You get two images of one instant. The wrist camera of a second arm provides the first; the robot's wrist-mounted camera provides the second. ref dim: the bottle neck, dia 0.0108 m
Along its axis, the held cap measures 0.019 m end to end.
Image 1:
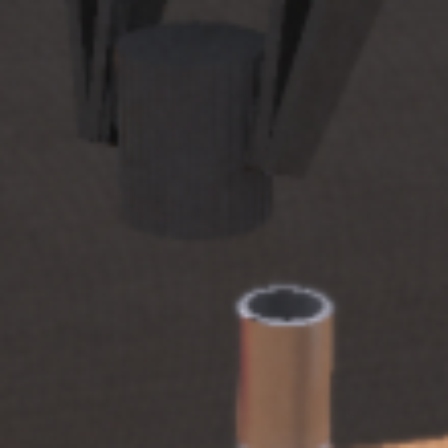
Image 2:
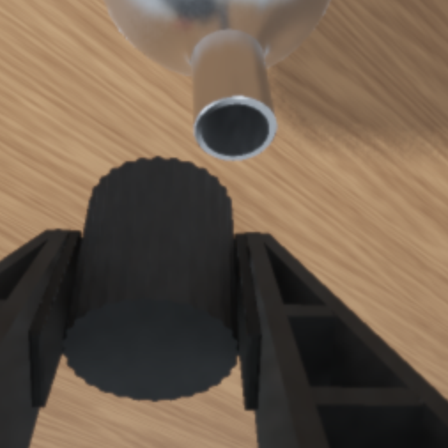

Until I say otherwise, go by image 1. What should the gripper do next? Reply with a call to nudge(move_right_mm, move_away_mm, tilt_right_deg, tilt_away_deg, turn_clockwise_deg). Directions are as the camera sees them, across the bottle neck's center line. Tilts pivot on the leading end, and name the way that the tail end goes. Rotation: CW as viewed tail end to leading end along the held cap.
nudge(10.1, -1.4, 1, -2, 0)
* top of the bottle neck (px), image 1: (285, 305)
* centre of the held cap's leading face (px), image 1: (196, 213)
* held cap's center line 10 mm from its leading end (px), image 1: (195, 127)
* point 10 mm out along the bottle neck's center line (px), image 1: (287, 222)
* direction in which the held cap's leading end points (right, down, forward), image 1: [0.01, 0.87, 0.50]
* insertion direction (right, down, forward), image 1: [-0.01, 0.85, 0.53]
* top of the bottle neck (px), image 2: (235, 130)
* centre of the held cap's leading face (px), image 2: (160, 210)
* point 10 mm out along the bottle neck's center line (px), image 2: (241, 185)
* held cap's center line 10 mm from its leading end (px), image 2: (156, 277)
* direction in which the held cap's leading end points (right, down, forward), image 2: [0.00, -0.60, 0.80]
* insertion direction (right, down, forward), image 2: [-0.03, -0.61, 0.79]
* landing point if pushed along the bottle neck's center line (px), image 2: (162, 152)
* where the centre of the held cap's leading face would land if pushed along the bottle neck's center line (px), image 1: (196, 299)
